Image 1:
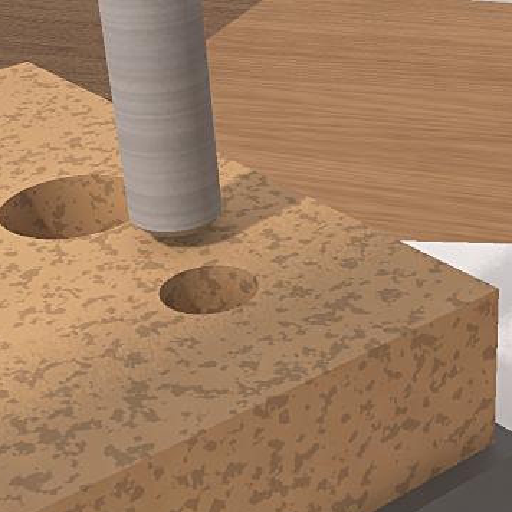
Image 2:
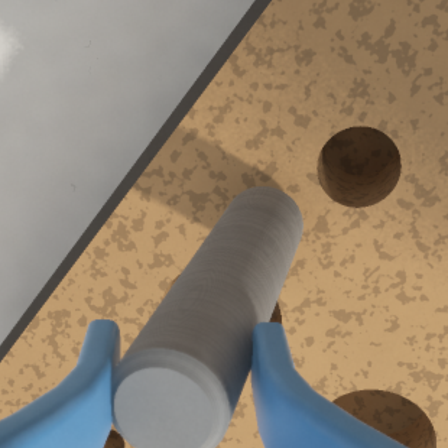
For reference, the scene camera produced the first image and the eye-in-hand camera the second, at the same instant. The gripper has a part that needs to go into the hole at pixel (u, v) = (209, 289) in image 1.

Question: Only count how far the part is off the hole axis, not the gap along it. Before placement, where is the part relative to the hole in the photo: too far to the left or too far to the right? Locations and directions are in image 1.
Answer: It's too far to the left.
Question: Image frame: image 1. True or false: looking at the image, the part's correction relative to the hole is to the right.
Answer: True
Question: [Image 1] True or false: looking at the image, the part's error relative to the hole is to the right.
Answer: False
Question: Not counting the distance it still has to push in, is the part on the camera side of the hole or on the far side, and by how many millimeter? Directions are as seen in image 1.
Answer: On the far side, 24.0 mm.
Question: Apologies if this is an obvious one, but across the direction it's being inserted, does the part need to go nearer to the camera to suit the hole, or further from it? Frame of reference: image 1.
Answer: nearer
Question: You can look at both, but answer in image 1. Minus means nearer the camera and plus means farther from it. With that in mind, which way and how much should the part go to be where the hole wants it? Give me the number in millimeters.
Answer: -24.0 mm
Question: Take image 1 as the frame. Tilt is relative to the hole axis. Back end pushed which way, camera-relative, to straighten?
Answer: Toward the camera.
